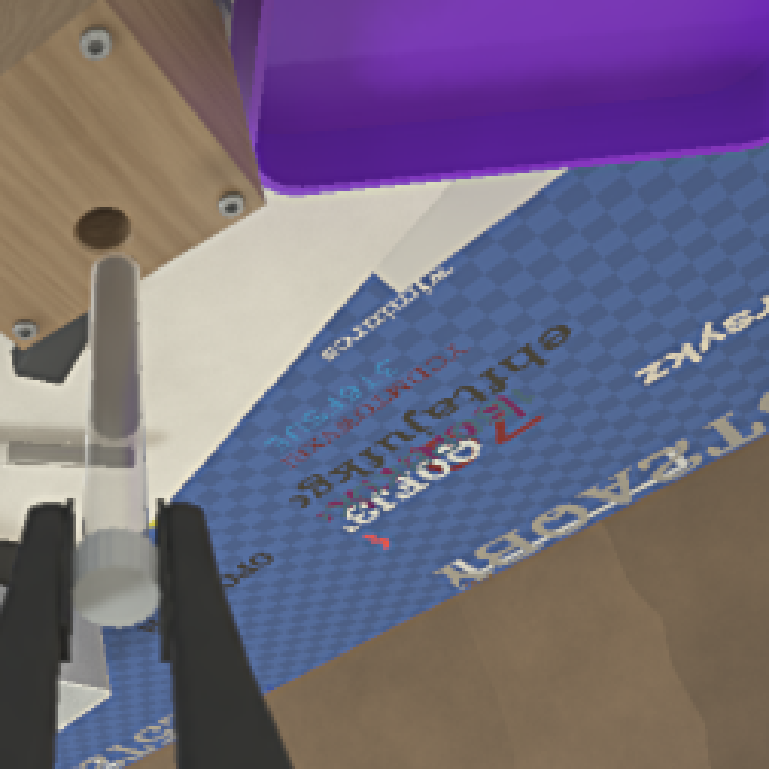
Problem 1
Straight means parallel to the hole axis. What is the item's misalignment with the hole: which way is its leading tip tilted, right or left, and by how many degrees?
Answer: Right, 3 degrees
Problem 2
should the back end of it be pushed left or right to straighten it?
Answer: right
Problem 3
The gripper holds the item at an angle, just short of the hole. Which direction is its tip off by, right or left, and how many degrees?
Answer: Right, 3 degrees
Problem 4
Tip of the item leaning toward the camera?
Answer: No
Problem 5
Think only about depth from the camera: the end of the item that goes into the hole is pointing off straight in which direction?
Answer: Away from the camera
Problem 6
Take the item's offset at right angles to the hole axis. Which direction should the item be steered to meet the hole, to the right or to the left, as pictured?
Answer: It should be steered to the left.
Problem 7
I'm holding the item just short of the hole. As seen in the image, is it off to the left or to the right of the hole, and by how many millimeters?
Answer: To the right, 1 mm
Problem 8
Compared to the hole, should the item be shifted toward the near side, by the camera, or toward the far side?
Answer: Toward the far side, 5 mm.
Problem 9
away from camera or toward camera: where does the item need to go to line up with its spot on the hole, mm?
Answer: away from camera, 5 mm
